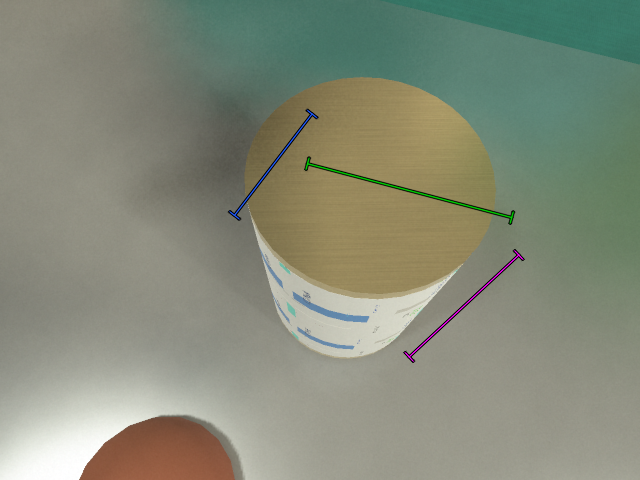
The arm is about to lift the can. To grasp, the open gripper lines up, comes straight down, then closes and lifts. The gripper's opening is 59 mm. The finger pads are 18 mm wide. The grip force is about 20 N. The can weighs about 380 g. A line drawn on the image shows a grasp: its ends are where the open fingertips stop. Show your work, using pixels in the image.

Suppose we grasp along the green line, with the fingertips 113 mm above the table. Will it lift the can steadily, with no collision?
Open fingertips: [307, 163] and [511, 217]
Way in: clear.
Between the pads: nothing. They close 3 mm short of it.
Answer: No
